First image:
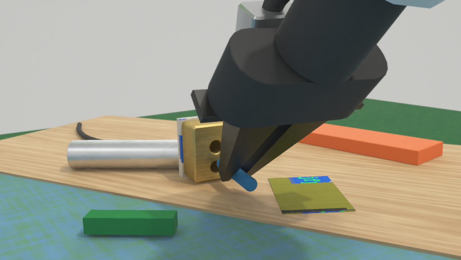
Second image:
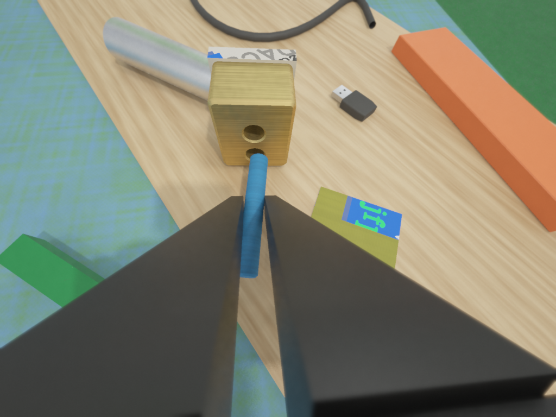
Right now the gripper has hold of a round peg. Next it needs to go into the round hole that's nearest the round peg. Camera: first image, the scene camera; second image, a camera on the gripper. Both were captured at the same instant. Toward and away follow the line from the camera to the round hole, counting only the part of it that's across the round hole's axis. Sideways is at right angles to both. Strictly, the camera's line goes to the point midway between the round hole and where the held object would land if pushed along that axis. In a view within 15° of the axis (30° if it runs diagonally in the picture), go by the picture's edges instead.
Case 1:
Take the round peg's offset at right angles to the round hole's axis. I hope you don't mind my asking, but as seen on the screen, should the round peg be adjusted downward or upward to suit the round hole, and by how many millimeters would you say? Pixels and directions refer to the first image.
Downward, 5.6 mm

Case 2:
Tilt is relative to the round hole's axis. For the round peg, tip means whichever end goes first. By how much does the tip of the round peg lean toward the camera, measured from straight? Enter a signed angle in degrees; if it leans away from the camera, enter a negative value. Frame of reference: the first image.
-4°

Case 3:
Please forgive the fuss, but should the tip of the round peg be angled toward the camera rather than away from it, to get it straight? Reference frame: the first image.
Yes

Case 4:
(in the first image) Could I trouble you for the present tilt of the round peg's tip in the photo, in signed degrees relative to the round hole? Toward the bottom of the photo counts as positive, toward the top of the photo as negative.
-3°

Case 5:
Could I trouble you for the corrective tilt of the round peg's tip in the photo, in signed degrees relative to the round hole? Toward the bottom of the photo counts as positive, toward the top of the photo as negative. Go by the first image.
+3°

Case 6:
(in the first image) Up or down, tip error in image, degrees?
Up 3°
